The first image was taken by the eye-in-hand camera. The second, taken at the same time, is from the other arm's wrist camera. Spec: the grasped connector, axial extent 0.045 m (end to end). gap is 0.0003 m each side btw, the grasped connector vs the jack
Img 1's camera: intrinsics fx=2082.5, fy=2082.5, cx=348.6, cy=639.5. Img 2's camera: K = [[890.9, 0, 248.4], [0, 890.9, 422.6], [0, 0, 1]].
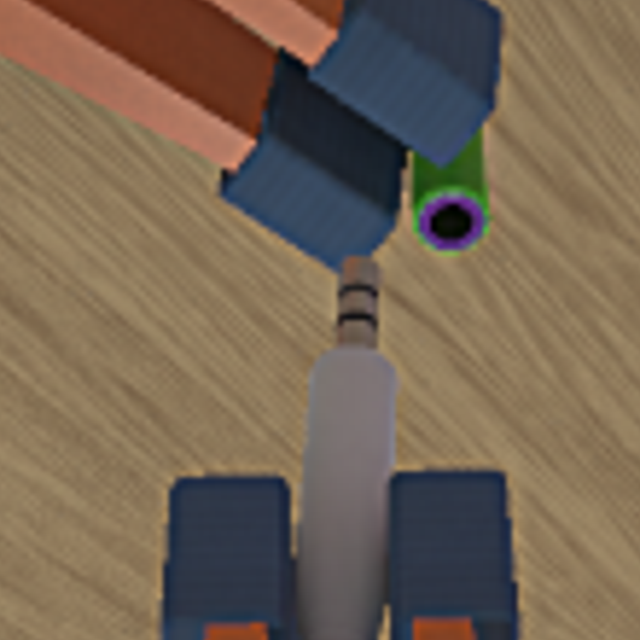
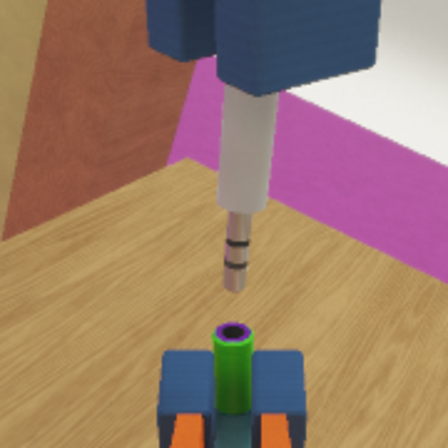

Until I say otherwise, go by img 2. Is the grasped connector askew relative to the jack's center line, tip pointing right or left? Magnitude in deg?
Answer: left, 5°
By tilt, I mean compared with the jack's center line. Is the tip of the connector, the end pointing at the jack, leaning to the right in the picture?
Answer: No
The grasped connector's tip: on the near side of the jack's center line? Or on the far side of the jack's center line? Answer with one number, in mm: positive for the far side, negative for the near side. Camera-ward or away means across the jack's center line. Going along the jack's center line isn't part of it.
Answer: -10
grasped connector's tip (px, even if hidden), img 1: [360, 266]
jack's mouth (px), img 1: [451, 222]
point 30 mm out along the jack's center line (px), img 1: [467, 432]
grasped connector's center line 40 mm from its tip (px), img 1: [339, 622]
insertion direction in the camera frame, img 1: [-0.01, -0.71, 0.70]
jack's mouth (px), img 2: [233, 332]
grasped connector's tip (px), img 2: [233, 288]
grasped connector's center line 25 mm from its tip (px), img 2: [248, 125]
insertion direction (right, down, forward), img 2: [0.00, 0.78, 0.63]
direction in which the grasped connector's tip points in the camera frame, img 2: [-0.09, 0.78, 0.62]
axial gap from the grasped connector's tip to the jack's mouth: 15 mm
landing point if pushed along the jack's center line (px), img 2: [234, 367]
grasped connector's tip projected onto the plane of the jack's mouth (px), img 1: [358, 171]
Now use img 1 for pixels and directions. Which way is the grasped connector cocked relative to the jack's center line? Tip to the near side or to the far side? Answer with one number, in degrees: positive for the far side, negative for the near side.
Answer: -4
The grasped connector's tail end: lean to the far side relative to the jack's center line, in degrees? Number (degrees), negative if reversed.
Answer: 4
